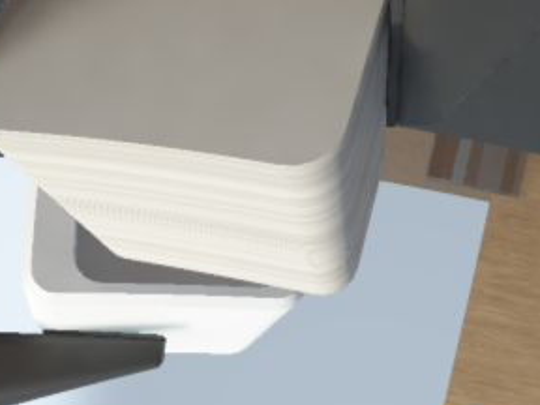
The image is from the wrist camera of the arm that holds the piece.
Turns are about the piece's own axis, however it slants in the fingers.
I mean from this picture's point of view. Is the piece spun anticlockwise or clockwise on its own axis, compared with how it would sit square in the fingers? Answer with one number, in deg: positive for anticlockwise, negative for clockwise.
-14
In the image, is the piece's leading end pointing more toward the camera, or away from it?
away
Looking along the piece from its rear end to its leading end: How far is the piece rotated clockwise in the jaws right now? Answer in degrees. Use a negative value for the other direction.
+14
